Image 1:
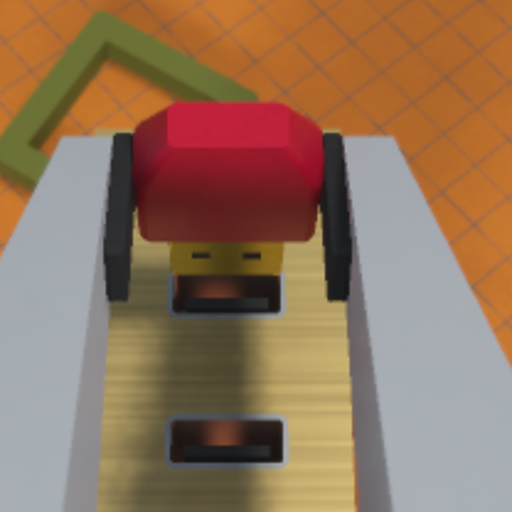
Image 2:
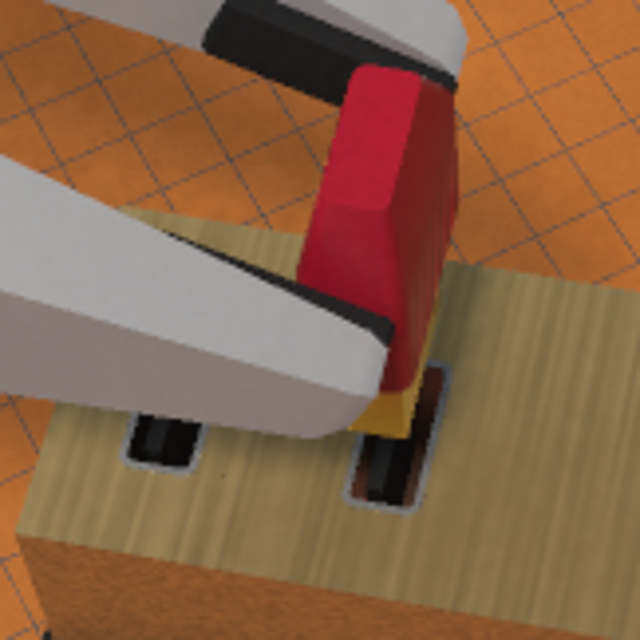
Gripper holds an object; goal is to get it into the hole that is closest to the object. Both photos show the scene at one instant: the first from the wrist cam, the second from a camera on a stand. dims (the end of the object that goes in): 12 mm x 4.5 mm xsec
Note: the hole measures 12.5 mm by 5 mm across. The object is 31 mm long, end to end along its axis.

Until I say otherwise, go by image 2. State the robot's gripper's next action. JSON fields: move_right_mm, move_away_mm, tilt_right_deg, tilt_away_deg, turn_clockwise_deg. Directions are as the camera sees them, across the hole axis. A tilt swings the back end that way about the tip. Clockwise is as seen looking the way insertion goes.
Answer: {"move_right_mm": -0.2, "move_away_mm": 0.0, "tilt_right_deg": 0, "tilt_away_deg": 0, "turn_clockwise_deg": 0}

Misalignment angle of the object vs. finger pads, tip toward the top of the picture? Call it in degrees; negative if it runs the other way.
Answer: 0
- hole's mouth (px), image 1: (226, 293)
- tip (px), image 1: (226, 256)
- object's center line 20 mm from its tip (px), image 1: (227, 177)
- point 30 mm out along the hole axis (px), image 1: (226, 181)
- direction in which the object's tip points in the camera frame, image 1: [-0.01, 0.41, 0.91]
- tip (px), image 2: (394, 366)
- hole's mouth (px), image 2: (398, 433)
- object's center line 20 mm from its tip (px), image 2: (380, 223)
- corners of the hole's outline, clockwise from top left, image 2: (384, 358), (446, 369), (412, 509), (348, 498)
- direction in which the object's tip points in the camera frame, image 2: [-0.02, 0.49, 0.87]
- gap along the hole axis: 10.5 mm
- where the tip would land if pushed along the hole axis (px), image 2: (401, 433)
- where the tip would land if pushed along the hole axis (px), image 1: (226, 291)
